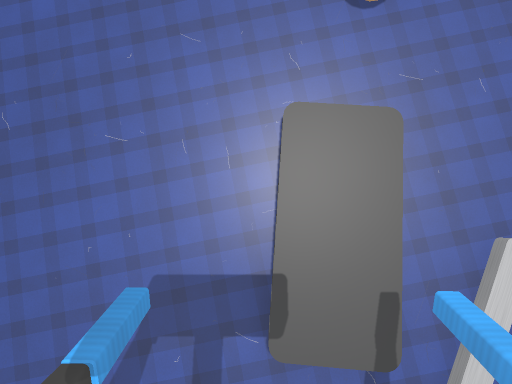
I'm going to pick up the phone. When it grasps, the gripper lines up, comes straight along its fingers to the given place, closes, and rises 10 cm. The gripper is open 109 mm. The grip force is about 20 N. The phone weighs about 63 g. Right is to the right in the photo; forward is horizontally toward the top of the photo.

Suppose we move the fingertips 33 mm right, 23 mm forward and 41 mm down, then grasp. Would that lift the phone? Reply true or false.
true

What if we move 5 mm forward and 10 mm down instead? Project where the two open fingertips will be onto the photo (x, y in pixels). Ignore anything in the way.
(160, 279) and (417, 282)

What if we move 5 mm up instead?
(145, 301) and (440, 305)

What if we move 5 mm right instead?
(163, 298) and (446, 301)

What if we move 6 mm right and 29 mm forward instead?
(168, 224) and (442, 226)

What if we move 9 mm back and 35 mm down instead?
(176, 299) and (392, 302)

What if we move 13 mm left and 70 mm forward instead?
(127, 126) and (386, 125)

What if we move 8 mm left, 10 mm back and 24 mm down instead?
(152, 306) and (386, 310)
